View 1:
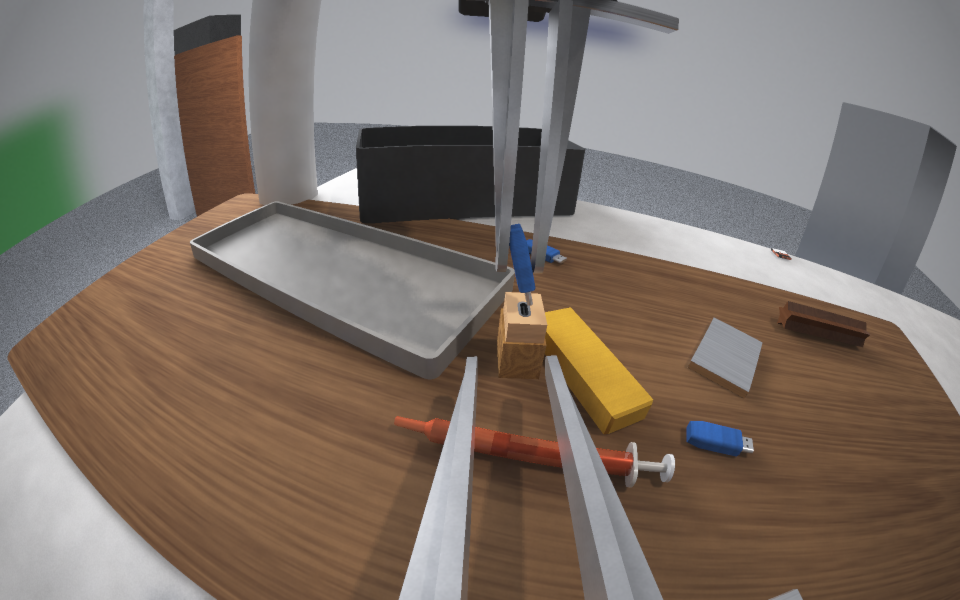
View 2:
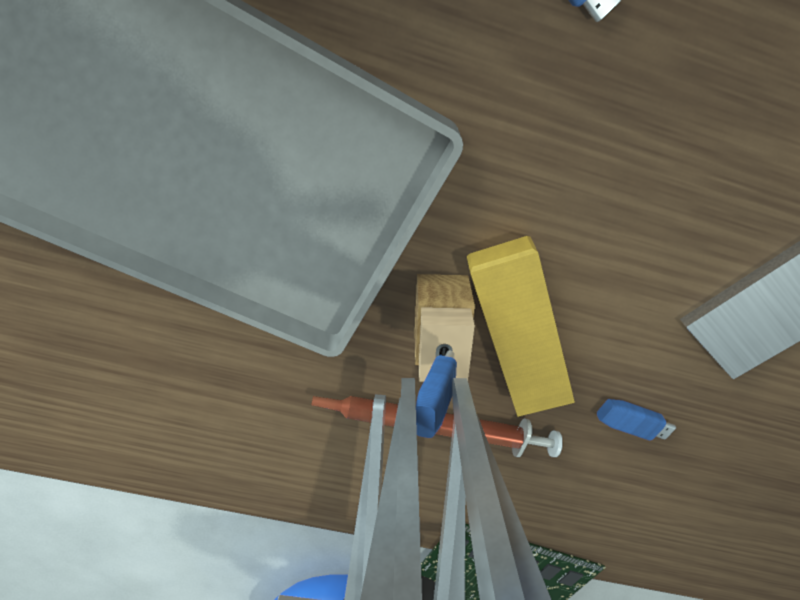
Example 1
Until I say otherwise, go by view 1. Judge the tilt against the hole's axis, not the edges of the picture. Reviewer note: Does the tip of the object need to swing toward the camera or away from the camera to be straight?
The tip needs to swing 5.7° away from the camera.

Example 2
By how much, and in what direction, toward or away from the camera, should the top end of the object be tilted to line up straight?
5.7° toward the camera

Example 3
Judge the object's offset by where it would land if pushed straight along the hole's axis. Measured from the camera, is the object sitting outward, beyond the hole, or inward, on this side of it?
Outward

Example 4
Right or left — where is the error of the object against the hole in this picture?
Right

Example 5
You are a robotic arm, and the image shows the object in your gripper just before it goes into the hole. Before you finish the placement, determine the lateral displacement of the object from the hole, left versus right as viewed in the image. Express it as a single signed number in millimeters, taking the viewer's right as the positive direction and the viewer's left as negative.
+1.6 mm

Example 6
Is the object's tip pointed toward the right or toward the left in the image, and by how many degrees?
Toward the right, 17.9°
